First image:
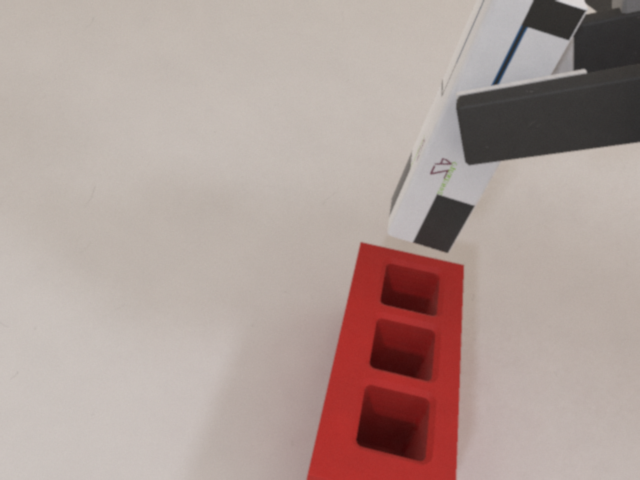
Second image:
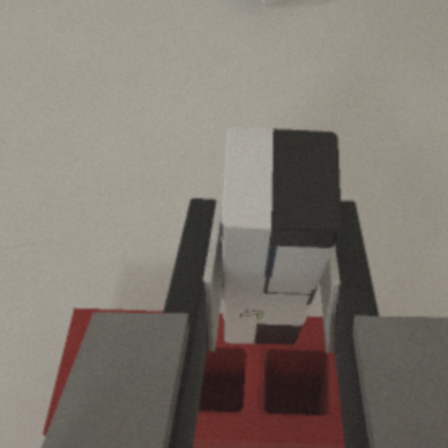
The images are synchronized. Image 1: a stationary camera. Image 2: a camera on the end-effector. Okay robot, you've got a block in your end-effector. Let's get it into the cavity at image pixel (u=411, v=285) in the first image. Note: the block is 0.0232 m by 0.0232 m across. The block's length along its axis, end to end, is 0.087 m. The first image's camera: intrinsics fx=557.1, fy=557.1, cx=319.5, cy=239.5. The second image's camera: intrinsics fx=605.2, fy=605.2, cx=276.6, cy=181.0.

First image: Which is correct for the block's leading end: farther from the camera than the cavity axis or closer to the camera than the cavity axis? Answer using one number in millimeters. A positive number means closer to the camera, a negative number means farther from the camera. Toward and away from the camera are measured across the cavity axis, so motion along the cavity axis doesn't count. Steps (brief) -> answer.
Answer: The first image: lower end at (419, 224), cavity at (411, 285)
The second image: lower end at (261, 308), cavity at (296, 379)
Let g be the gap along the axis, d the offset away from the first image's camera, and s the offset to the right in the first image
s ≈ -4.7 mm
In the first image it looks 22.2 mm out along the axis: 0.67 g + 0.74 d + 0.01 s = 22.2
In the second image it looks -14.2 mm across the axis (right is positive): 1.0 d - 0.03 s = -14.2
Solving: g = 49.0 mm, d = -14.3 mm
Answer: 14.3
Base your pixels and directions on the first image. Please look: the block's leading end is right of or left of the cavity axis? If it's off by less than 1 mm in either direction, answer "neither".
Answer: left
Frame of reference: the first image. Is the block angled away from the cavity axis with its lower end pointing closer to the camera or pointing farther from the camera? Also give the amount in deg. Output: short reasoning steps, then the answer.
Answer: If it were straight, the block would be seen about 49° from end-on
It's seen about 53° from end-on
Its upper end leans 53 - 49 = 4° farther from the camera, so its lower end points closer to the camera
Answer: 4° closer
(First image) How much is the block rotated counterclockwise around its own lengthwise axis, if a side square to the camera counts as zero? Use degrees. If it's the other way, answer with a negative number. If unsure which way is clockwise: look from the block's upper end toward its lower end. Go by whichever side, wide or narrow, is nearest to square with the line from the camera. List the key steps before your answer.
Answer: Across its lower end, its midline runs from (389, 214) to (449, 233)
Square to the camera, that would run from (390, 210) to (448, 238)
So it's rolled about 14° counterclockwise
Answer: 14
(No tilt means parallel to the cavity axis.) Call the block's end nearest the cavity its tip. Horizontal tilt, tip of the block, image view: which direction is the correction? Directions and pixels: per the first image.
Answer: Right
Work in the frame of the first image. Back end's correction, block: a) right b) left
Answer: b
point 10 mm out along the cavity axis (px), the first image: (416, 271)
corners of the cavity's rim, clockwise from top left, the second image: (265, 347), (328, 349), (329, 414), (262, 412)
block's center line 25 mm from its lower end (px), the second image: (265, 282)
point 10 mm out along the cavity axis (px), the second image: (297, 370)
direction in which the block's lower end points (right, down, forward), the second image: [-0.07, 0.48, 0.87]
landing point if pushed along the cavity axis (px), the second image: (262, 361)
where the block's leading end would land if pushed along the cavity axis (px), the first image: (393, 305)
